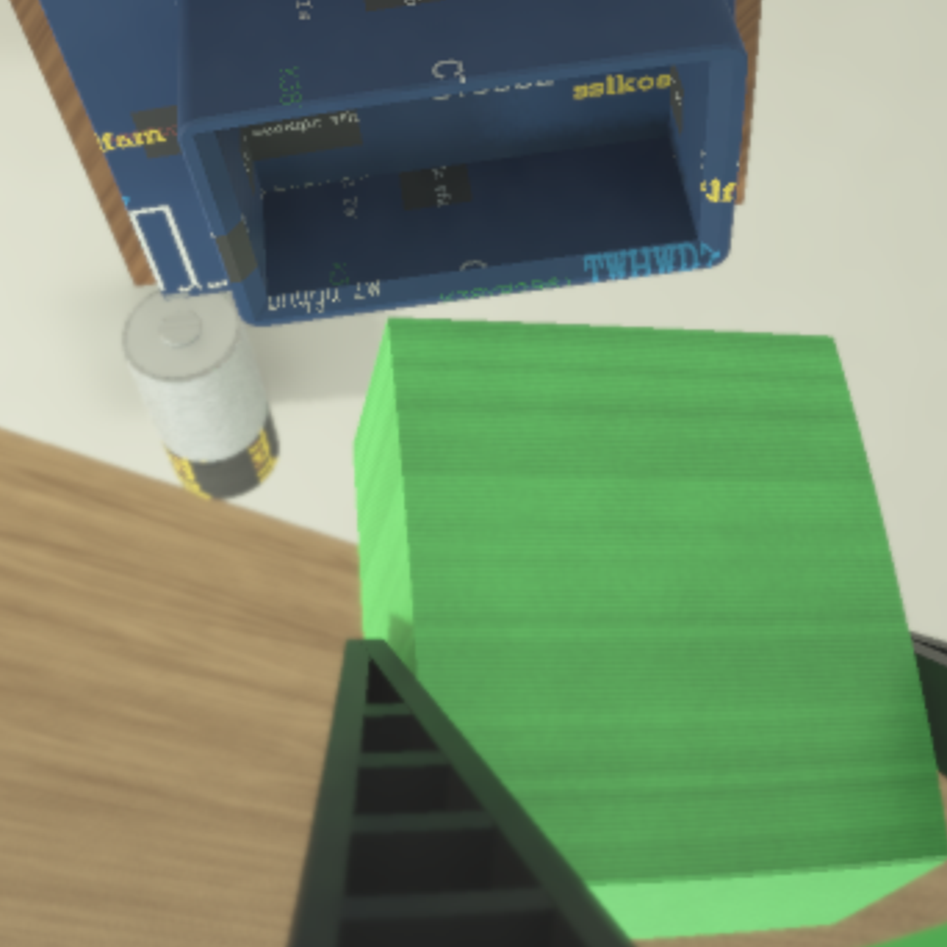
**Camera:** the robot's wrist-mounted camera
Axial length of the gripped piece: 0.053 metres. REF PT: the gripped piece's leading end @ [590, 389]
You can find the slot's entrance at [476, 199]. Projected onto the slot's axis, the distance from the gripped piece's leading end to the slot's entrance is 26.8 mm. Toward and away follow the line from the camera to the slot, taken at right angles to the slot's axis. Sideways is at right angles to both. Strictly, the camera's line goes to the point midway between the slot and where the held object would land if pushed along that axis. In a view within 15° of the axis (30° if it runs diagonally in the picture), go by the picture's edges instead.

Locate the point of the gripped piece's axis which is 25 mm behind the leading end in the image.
[626, 616]

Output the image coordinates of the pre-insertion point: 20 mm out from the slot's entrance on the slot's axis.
[500, 345]

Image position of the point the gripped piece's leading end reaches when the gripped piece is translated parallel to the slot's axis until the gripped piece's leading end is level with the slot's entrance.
[550, 189]

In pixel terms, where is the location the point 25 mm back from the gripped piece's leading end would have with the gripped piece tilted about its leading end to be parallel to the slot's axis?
[626, 616]

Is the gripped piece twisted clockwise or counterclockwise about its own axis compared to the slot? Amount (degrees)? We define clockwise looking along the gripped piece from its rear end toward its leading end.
Clockwise, 16.0 deg

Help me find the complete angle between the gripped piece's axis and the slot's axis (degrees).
0.0 deg
